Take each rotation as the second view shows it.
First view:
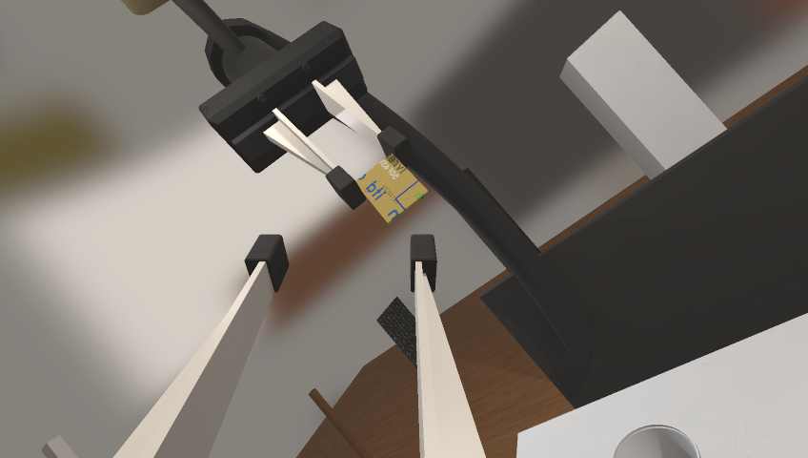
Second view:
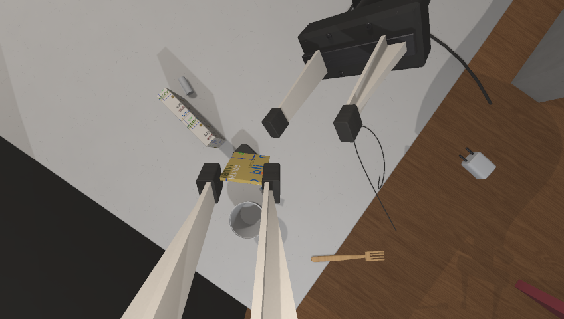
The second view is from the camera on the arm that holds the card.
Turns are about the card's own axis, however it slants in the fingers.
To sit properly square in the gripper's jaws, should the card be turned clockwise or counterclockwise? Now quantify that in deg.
counterclockwise, 5 degrees
